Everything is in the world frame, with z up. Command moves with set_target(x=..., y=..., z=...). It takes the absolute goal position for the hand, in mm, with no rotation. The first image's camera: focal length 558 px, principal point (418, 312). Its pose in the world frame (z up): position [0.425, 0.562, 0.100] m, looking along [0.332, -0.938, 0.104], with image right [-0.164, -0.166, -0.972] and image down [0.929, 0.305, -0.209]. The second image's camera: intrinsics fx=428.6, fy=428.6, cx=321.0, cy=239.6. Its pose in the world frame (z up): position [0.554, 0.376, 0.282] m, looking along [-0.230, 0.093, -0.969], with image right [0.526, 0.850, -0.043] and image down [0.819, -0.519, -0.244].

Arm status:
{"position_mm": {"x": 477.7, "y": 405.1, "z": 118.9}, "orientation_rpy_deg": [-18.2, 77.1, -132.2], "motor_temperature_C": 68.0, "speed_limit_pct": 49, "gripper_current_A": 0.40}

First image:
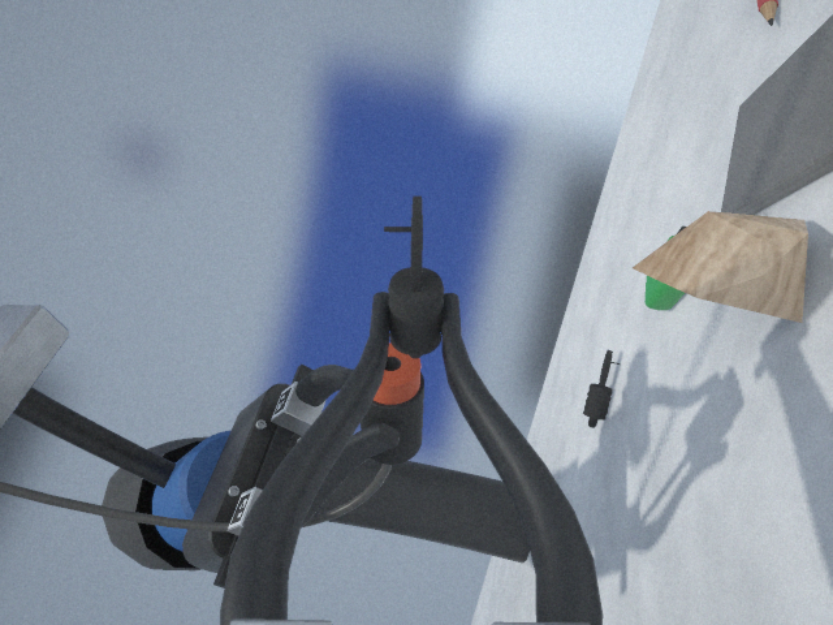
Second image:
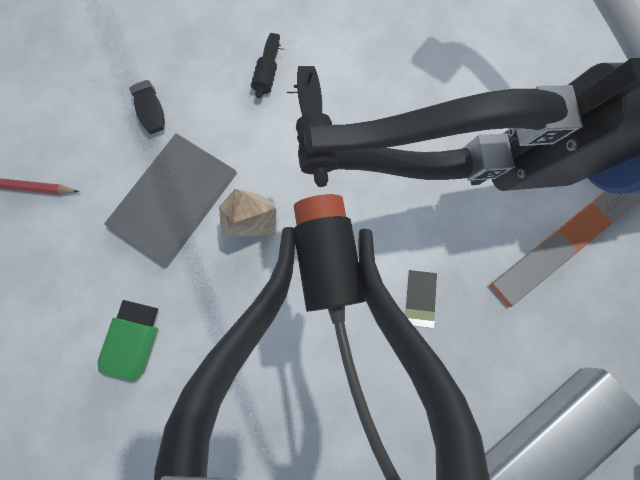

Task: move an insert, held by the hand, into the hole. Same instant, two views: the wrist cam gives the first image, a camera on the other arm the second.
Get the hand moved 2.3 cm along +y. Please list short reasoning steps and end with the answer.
Now at {"x": 477.7, "y": 405.1, "z": 118.9}
Move by {"x": 0.0, "y": 23.0, "z": 0.0}
x: 477.7 + 0.0 = 477.7
y: 405.1 + 23.0 = 428.1
z: 118.9 + 0.0 = 118.9
Answer: set_target(x=477.7, y=428.1, z=118.9)
